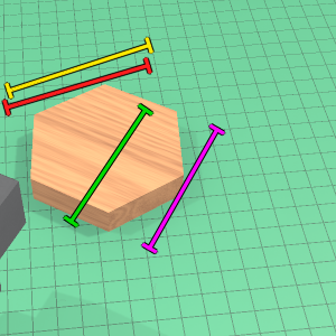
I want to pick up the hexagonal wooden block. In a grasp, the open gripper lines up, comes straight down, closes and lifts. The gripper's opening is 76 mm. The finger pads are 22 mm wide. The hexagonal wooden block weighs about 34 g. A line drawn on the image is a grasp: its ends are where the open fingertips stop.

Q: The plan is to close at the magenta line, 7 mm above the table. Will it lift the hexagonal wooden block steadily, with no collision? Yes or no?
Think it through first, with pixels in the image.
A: Open fingertips: (149, 248) and (217, 129)
Way in: clear.
The fingers overlap it by 8 mm from their tips.
They meet a corner or a slope.
That's too steep for friction to hold.
Answer: No
